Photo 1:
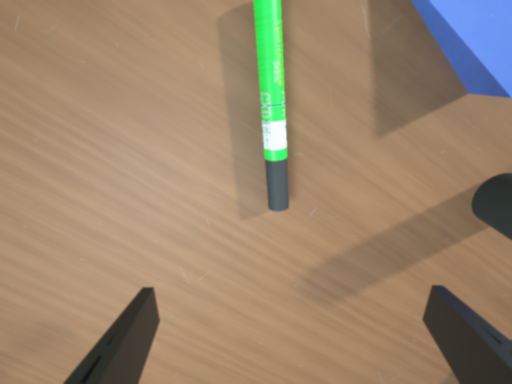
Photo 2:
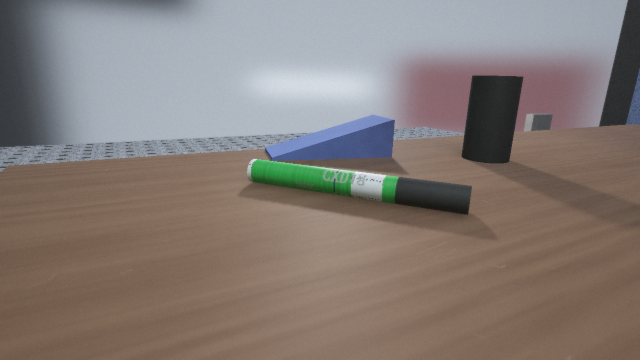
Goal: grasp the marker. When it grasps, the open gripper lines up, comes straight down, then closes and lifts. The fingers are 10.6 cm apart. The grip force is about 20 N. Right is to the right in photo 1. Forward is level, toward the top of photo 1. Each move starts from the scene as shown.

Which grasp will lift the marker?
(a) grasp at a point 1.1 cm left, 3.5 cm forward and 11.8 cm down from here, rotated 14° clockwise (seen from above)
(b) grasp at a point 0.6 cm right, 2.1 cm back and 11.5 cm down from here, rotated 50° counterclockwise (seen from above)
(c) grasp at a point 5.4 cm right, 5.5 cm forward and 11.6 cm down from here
(a)

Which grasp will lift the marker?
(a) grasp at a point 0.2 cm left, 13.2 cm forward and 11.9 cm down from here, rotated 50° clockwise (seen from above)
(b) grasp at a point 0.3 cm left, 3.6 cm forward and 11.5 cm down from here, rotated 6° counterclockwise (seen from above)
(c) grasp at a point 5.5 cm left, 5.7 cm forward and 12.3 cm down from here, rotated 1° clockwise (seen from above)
(b)

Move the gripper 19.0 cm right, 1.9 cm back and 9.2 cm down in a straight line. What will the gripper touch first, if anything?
The plastic cylinder

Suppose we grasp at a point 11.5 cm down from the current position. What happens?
It's held firmly, and lifts cleanly.

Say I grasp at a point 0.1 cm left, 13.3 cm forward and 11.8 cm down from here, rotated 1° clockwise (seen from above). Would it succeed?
Yes

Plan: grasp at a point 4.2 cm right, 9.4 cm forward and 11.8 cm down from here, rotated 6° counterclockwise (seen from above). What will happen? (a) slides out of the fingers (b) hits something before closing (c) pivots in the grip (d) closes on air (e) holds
b

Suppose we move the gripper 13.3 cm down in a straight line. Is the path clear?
No.

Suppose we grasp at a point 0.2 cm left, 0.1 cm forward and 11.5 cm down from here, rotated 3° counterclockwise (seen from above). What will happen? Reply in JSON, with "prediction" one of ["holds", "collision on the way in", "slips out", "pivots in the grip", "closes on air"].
{"prediction": "holds"}

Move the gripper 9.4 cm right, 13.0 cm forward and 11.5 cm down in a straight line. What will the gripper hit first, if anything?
The wedge

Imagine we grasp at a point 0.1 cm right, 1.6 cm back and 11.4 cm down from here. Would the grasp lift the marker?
Yes
